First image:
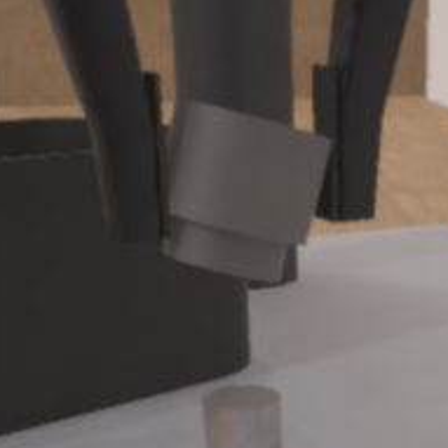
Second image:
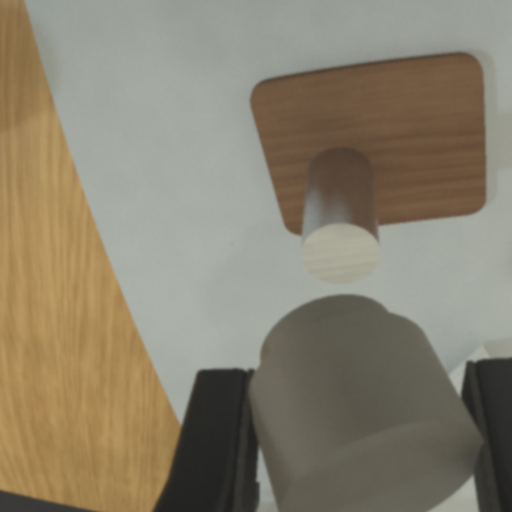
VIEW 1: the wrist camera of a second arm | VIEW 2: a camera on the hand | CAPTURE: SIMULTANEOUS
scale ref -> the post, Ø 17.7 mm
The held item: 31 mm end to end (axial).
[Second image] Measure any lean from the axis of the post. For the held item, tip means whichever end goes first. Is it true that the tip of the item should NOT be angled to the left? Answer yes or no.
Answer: yes
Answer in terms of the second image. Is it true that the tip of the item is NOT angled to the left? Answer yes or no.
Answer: no
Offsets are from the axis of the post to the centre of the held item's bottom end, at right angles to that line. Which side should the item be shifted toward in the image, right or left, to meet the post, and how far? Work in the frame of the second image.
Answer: Right, 2.5 mm
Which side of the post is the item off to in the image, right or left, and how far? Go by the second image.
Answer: Left, 2.5 mm
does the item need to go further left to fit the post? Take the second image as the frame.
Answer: no
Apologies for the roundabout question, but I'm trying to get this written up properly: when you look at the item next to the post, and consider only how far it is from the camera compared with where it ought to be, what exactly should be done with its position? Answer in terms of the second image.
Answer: Move it farther from the camera
